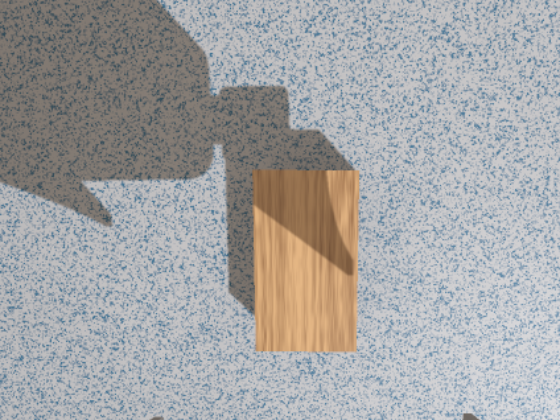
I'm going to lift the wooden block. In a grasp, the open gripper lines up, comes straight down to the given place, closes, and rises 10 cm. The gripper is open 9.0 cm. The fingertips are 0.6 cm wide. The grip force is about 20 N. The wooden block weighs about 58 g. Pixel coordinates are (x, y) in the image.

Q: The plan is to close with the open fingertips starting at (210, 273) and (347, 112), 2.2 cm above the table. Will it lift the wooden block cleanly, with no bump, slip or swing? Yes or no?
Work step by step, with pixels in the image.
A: Way in: clear.
The fingers overlap it by 0.8 cm from their tips.
They meet a corner or a slope.
That's too steep for friction to hold.
Answer: No
